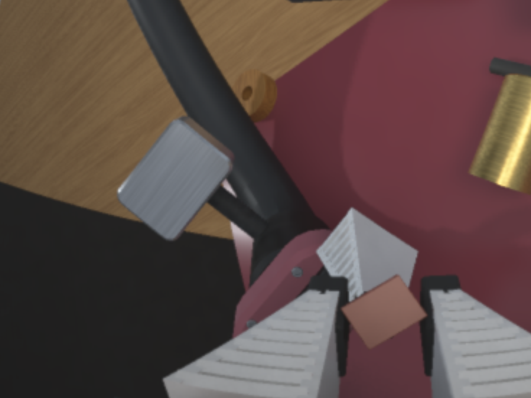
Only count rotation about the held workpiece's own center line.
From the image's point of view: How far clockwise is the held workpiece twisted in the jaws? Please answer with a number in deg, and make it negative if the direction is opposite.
-32.0
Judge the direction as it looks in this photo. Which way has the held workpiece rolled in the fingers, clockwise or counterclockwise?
Counterclockwise
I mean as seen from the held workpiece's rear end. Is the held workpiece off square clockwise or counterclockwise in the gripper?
Counterclockwise
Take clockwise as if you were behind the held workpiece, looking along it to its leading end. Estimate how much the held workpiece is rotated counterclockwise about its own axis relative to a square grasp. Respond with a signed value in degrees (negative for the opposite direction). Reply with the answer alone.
32.0
